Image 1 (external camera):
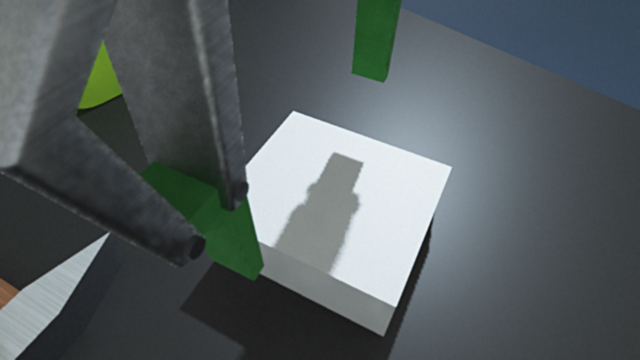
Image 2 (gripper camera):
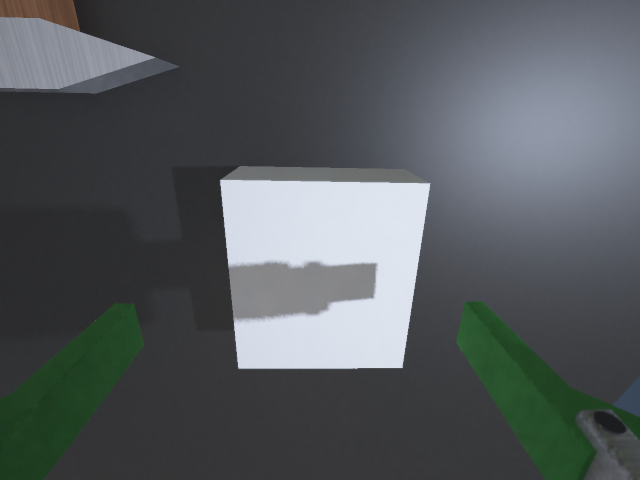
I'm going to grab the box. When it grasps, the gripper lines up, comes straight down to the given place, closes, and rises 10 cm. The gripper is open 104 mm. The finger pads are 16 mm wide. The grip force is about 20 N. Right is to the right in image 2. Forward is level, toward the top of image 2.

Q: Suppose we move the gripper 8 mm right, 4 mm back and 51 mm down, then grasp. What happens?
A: It's held firmly, and lifts cleanly.

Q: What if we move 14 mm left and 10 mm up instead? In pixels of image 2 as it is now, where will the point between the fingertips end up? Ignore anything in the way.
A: [251, 345]
